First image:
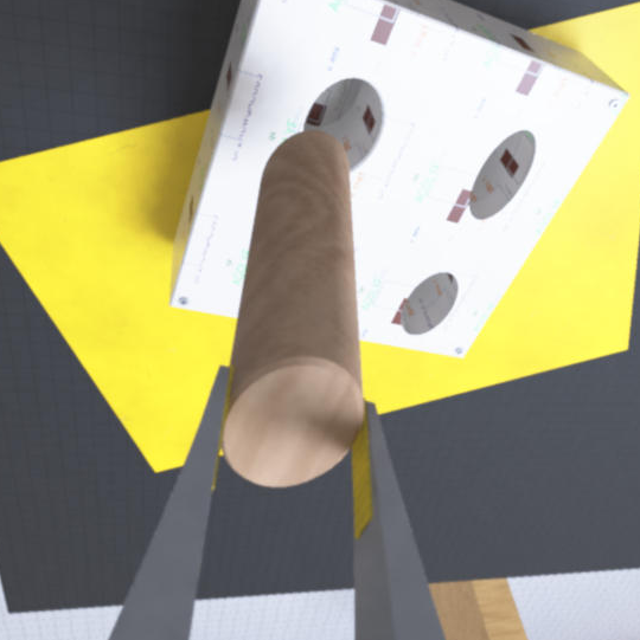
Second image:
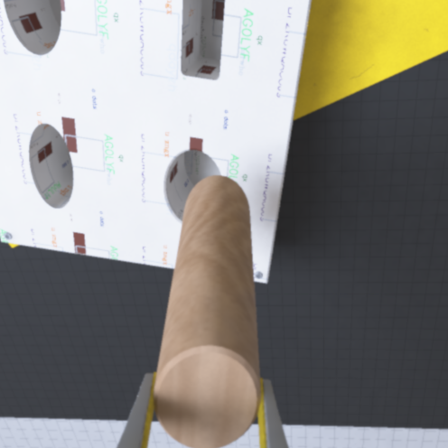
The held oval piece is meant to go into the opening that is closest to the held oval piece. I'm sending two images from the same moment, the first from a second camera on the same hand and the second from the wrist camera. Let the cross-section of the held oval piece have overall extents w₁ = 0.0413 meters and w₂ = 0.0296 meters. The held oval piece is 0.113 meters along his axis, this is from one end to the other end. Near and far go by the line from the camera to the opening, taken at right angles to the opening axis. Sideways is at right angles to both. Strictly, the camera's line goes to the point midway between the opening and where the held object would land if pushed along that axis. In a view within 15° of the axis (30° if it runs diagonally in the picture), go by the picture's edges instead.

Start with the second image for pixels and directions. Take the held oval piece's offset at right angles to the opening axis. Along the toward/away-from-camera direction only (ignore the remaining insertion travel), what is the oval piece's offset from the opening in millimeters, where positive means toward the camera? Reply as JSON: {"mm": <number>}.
{"mm": 11.9}

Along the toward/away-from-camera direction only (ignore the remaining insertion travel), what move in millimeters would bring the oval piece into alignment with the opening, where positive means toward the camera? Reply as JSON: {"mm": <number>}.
{"mm": -11.9}

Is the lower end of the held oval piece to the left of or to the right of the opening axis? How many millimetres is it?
15.1 mm right

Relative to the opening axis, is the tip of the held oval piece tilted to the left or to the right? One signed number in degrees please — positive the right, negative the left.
-7.7
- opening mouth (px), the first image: (342, 129)
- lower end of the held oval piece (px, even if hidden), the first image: (304, 182)
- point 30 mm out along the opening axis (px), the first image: (354, 166)
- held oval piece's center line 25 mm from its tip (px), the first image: (302, 219)
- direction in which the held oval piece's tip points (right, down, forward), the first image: [-0.05, -0.60, 0.80]
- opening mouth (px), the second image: (194, 190)
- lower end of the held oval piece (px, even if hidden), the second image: (217, 217)
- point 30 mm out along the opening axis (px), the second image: (181, 215)
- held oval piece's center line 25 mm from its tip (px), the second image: (215, 245)
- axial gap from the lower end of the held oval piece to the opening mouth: 39.5 mm
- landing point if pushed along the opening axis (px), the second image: (229, 183)
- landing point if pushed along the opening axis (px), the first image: (293, 131)

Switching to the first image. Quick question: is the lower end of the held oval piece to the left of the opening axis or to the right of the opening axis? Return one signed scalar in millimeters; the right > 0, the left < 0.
-18.7
